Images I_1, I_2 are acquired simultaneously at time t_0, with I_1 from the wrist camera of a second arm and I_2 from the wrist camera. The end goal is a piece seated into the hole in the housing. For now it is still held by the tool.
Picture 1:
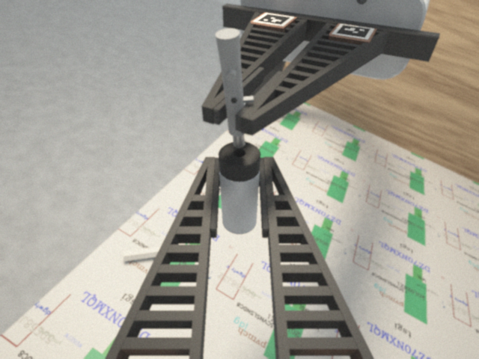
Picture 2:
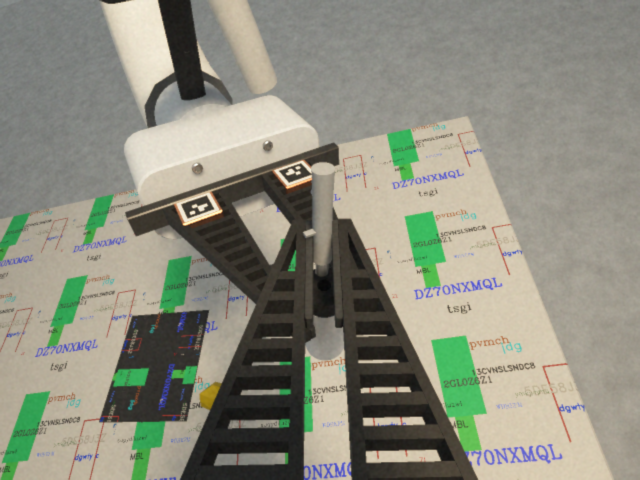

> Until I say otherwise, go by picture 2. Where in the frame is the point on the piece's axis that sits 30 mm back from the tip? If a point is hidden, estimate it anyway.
(322, 193)
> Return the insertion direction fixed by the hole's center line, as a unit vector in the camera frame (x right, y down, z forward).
[0.02, 0.67, 0.75]
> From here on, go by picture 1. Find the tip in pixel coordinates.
(239, 144)
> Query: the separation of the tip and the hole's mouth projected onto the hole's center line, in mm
5.1 mm
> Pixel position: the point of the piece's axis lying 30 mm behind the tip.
(230, 61)
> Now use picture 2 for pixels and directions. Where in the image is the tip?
(321, 272)
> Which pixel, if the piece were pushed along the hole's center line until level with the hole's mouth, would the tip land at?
(322, 281)
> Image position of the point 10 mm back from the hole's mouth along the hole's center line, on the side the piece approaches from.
(323, 266)
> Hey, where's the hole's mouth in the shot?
(324, 285)
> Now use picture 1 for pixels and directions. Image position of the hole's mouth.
(239, 153)
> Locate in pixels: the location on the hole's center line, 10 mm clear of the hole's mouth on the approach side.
(239, 129)
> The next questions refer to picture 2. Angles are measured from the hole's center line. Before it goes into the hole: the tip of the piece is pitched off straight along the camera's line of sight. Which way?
Toward the lens
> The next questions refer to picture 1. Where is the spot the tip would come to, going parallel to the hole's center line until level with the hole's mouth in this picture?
(239, 155)
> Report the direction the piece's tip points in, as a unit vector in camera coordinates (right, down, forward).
[0.08, 0.66, 0.75]
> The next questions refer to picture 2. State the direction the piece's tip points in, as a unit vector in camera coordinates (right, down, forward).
[-0.01, 0.75, 0.66]
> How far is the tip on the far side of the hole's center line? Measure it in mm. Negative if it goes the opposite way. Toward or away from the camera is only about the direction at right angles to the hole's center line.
+1.4
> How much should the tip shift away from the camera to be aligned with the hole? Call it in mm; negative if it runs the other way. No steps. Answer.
-1.4
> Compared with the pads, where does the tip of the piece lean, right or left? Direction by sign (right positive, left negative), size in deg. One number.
-2
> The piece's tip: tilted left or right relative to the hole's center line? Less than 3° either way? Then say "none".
none
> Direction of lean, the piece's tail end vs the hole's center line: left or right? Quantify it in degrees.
right, 2°
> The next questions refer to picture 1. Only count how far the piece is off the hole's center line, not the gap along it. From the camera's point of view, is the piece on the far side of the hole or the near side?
The near side
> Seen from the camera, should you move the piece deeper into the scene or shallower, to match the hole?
Deeper
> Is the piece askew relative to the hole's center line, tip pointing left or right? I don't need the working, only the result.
right
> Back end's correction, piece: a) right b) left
a
